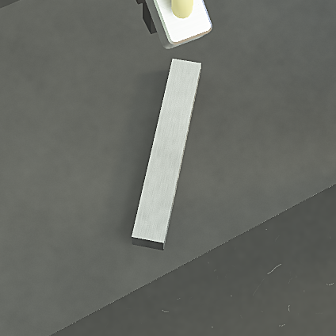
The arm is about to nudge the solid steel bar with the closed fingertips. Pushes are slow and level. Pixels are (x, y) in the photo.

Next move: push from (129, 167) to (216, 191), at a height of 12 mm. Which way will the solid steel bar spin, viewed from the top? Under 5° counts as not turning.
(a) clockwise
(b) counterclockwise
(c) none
b

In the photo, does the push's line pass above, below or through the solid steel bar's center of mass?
Below it

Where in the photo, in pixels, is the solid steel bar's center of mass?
(168, 149)
